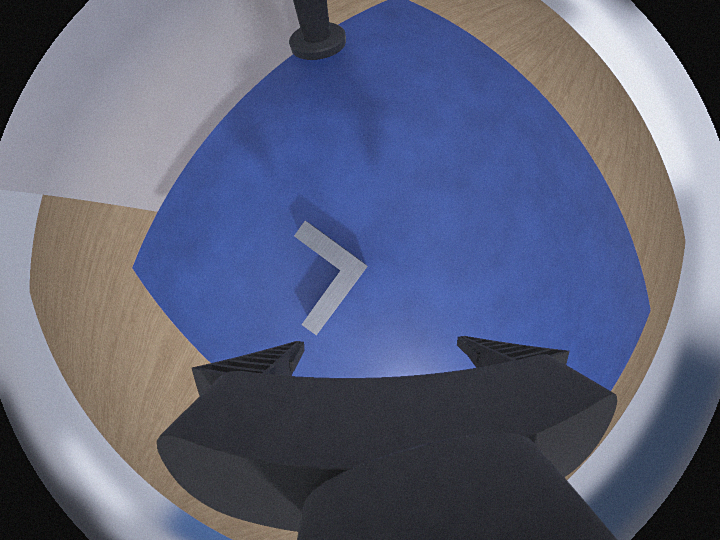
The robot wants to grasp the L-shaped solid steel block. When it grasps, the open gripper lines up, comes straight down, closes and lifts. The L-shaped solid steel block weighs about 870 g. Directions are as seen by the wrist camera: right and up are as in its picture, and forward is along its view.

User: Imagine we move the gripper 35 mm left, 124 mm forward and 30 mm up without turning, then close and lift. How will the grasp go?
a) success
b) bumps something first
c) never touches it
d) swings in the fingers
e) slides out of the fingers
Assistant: d

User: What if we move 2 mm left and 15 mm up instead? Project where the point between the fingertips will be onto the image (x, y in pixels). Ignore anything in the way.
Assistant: (380, 323)

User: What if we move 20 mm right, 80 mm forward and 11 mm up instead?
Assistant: (395, 309)

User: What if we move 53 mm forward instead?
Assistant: (377, 326)

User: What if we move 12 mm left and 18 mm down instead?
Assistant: (365, 371)
